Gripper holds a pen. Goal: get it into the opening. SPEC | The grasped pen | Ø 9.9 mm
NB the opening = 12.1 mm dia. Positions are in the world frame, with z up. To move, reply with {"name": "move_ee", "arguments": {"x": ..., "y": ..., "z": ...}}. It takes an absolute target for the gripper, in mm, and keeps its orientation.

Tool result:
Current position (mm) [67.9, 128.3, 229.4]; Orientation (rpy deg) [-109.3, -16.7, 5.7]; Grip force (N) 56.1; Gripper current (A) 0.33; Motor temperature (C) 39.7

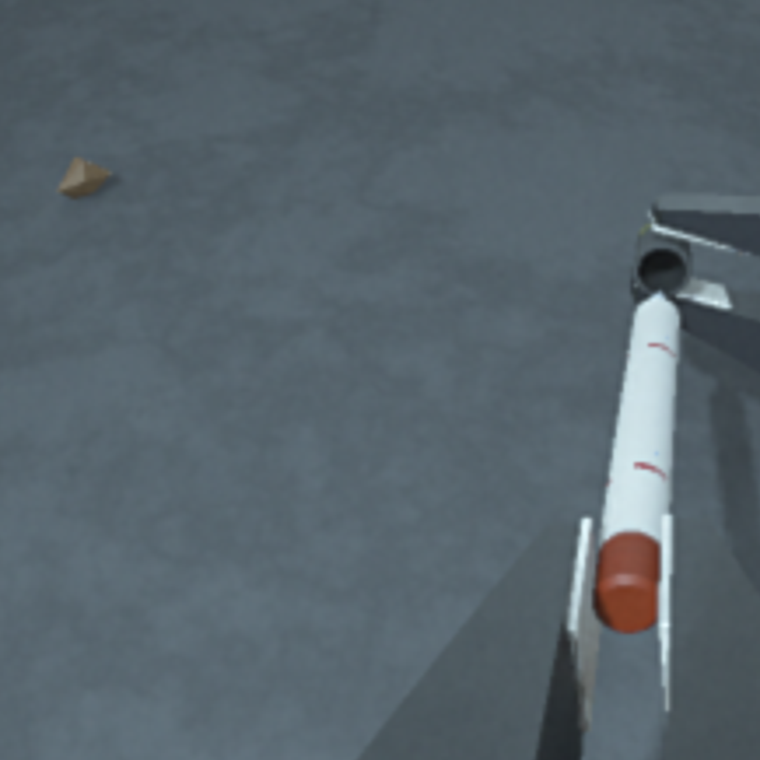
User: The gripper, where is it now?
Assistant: [67.9, 128.3, 229.4]
